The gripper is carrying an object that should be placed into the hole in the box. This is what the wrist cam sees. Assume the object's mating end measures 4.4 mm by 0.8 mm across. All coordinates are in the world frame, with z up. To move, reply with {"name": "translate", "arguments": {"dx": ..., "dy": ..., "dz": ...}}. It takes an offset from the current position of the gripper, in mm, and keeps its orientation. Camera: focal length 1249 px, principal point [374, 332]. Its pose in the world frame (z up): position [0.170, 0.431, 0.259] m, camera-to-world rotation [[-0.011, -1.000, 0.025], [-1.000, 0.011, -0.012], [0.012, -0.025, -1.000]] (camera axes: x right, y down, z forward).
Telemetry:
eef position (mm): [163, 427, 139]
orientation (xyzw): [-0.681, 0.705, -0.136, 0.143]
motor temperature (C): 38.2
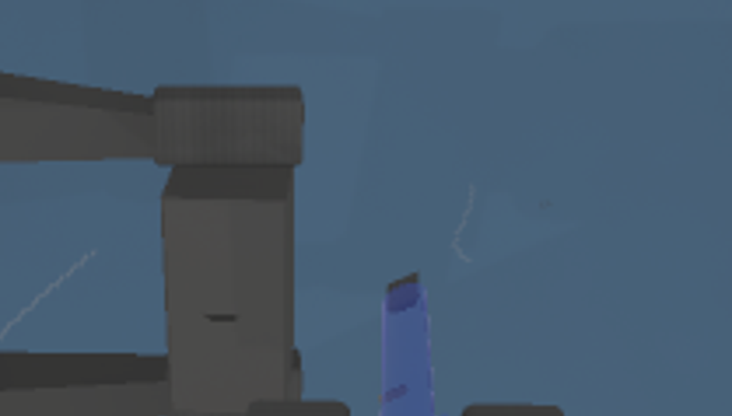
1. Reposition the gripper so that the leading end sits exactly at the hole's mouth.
{"name": "translate", "arguments": {"dx": -4, "dy": 25, "dz": -14}}
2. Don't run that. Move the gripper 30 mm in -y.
{"name": "translate", "arguments": {"dx": 0, "dy": -30, "dz": 0}}
